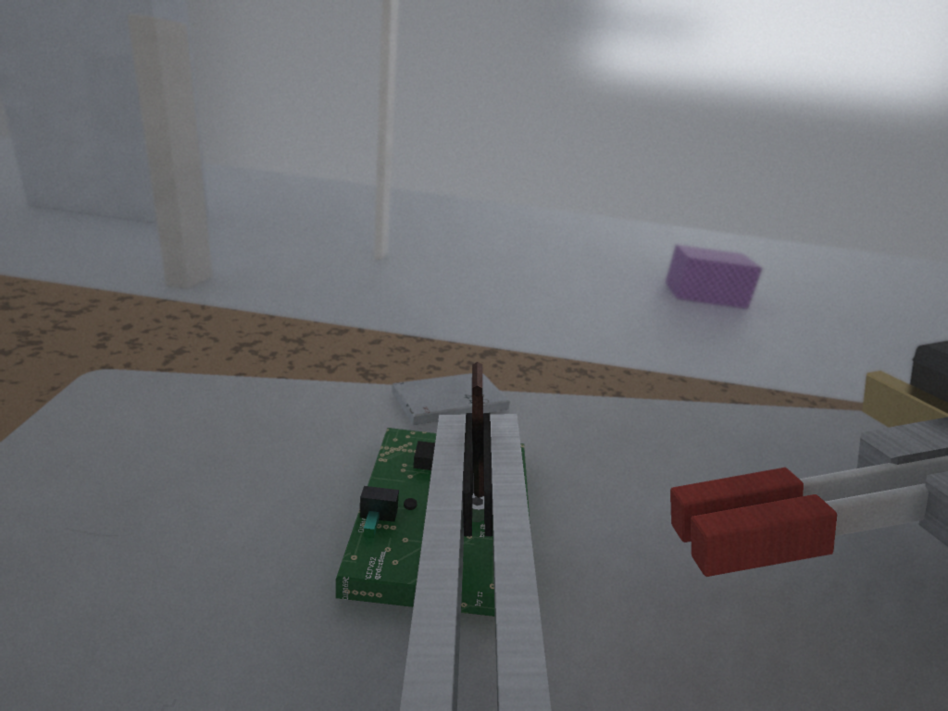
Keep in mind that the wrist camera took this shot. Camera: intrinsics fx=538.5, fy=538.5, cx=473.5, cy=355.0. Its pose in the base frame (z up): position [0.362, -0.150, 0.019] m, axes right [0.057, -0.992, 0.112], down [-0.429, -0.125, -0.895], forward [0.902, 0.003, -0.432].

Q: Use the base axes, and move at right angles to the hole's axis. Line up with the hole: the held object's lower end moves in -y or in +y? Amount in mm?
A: 0.1 mm +y

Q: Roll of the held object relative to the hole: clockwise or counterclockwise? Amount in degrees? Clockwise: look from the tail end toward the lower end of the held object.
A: Hard to tell from this view: somewhere between 18° clockwise and 14° counterclockwise. A closer look or another angle would help.

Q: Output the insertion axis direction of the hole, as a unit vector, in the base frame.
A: [0.00, 0.00, -1.00]

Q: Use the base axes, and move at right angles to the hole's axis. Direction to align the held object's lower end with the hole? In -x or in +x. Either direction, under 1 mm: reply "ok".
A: +x

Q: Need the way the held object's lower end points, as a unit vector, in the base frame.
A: [0.00, -0.13, -0.99]

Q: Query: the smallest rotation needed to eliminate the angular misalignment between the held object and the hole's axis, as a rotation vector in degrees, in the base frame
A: [8, 0, 0]

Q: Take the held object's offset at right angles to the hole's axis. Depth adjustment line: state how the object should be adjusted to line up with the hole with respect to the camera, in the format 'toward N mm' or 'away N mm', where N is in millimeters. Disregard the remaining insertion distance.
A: away 6.0 mm

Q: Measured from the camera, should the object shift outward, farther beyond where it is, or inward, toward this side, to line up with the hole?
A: Outward

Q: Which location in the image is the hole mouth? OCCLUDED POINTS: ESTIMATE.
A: (477, 501)

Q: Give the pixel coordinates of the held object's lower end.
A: (479, 494)

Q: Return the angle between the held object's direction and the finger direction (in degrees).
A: 90

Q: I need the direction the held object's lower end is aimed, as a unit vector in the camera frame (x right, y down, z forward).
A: [0.02, 0.90, 0.43]

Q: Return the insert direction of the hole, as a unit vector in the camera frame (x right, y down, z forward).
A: [-0.11, 0.89, 0.43]

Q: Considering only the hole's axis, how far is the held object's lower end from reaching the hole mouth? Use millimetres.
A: 7.7 mm

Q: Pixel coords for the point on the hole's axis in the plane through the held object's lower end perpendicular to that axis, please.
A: (480, 482)

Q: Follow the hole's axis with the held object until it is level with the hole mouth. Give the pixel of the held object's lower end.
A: (476, 514)

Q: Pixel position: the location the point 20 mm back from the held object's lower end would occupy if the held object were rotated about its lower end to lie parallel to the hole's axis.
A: (487, 439)
